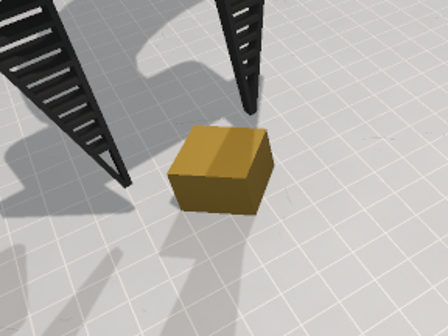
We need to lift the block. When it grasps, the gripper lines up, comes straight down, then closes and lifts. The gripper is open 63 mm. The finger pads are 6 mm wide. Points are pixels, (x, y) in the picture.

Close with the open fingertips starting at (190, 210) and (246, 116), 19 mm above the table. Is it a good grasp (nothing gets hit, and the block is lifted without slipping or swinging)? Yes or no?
Yes
